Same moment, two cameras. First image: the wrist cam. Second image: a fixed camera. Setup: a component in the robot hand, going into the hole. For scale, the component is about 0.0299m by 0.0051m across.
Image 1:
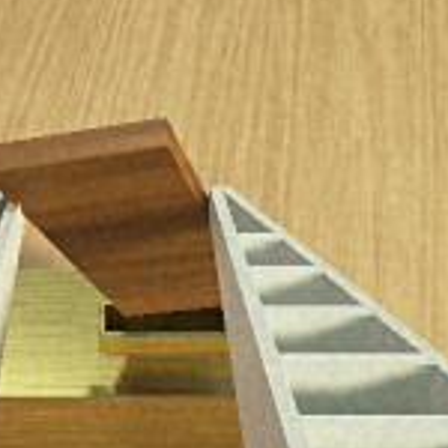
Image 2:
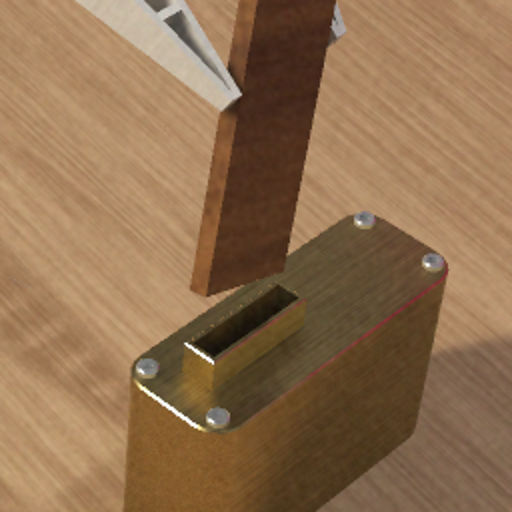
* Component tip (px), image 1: x=187, y=298
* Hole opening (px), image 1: x=170, y=317
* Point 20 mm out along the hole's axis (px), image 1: x=175, y=279
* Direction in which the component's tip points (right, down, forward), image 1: [0.28, 0.46, 0.84]
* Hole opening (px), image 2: x=246, y=320
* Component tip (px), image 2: x=237, y=281
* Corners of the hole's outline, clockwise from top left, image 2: x=192, y=343, x=278, y=284, x=299, y=298, x=213, y=357
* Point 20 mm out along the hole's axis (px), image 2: x=253, y=259
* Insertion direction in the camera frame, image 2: [-0.05, 0.68, 0.73]
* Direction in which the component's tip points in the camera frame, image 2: [-0.15, 0.86, 0.48]
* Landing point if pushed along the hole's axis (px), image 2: x=233, y=322
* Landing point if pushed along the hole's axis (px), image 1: x=183, y=324

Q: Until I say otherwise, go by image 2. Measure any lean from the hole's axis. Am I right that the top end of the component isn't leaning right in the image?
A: No

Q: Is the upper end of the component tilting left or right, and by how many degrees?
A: Right, 4 degrees

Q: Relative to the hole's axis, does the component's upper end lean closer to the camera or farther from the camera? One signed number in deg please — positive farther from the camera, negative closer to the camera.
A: 18

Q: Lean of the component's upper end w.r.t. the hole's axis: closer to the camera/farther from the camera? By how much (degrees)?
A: Farther, 18°

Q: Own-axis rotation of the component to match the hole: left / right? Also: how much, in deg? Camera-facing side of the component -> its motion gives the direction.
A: 0°

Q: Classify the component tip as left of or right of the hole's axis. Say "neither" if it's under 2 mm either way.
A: Left

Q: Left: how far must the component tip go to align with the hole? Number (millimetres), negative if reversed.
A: -3

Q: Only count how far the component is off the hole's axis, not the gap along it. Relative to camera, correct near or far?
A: Far

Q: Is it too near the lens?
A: Yes

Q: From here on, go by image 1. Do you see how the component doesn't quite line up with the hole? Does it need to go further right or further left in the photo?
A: It needs to go further left.

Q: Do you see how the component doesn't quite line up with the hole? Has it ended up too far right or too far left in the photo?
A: It's ended up too far right.

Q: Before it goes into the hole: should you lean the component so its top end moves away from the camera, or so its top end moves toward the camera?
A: away
